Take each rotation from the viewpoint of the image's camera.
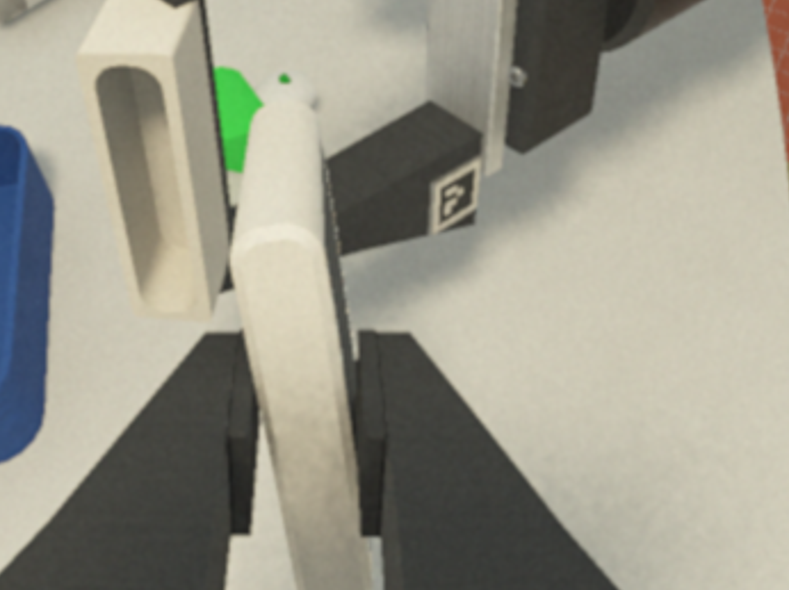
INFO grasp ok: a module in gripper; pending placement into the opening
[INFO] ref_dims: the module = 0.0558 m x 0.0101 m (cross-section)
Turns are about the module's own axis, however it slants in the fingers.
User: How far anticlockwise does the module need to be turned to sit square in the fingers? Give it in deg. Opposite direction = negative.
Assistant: -9

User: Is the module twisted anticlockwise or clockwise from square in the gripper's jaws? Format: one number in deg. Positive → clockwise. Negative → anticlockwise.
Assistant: -9
